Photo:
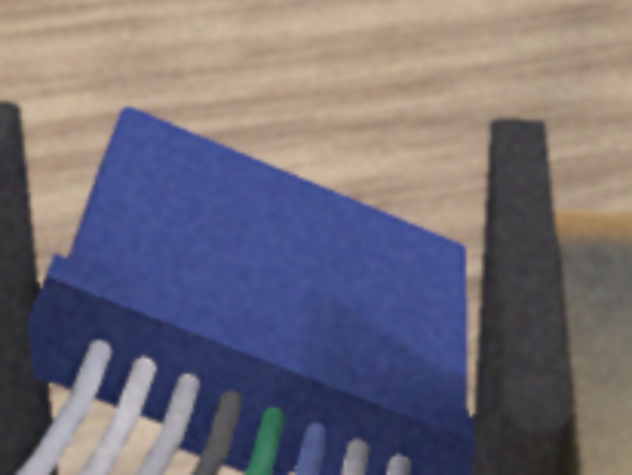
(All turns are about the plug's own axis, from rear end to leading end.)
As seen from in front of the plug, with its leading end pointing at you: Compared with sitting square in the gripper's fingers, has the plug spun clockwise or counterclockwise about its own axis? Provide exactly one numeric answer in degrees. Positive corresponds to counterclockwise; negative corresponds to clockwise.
23

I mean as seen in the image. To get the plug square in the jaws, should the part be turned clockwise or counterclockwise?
counterclockwise

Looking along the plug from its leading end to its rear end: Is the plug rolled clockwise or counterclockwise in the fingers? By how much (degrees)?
counterclockwise, 23 deg

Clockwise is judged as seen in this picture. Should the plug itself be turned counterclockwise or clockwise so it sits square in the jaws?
counterclockwise
